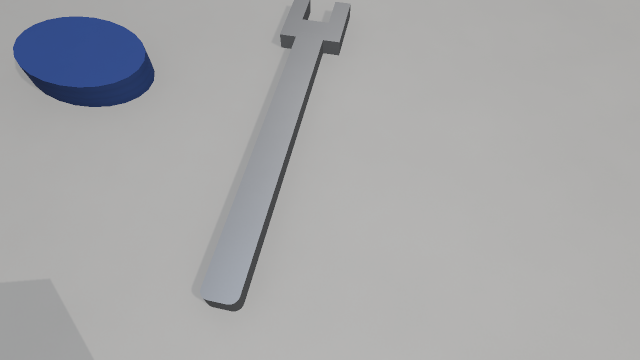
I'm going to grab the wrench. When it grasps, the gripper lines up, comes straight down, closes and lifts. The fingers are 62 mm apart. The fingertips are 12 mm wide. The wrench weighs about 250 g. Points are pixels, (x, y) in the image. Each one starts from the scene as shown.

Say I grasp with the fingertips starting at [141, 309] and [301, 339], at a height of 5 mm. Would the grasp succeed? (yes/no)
no

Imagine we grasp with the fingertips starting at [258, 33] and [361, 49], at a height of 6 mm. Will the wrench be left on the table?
No.

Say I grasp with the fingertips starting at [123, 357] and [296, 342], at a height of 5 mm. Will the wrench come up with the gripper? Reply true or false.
false

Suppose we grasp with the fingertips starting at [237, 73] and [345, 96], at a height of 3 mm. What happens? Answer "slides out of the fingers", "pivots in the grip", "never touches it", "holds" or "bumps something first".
holds

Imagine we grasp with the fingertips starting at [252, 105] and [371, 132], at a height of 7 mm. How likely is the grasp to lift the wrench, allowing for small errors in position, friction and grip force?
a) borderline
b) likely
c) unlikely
a

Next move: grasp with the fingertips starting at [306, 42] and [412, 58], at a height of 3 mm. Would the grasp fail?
Yes

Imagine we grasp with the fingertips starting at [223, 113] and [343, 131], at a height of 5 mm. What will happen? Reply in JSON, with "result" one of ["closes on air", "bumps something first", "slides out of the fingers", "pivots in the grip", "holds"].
{"result": "holds"}

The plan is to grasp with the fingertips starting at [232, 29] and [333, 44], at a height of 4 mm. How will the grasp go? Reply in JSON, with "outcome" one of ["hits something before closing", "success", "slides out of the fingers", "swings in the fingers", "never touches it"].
{"outcome": "hits something before closing"}
